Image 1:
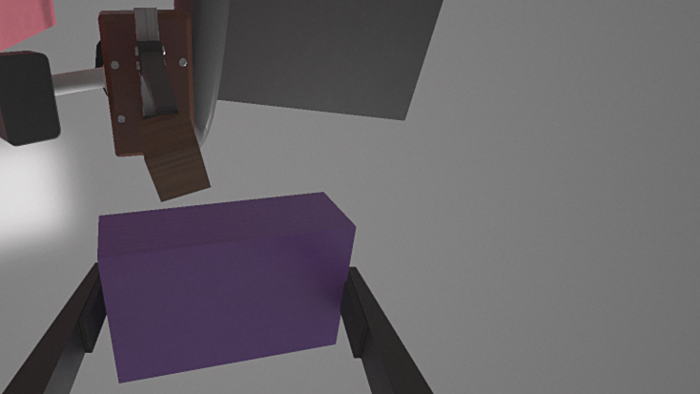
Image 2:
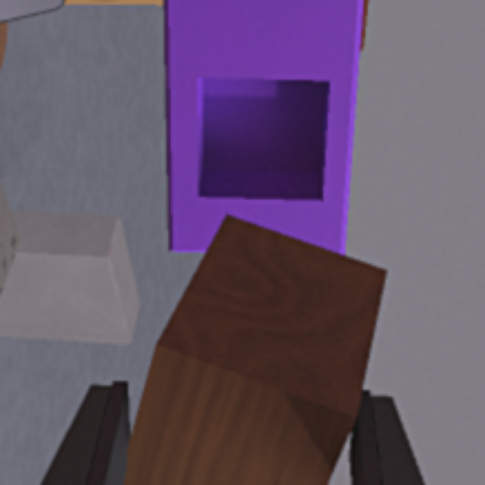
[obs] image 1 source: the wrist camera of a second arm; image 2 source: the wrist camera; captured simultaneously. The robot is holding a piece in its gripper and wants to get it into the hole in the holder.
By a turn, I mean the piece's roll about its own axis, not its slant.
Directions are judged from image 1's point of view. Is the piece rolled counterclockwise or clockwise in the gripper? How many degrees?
Counterclockwise, 14 degrees
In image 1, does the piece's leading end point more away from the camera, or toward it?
Toward
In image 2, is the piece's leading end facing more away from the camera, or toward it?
Away
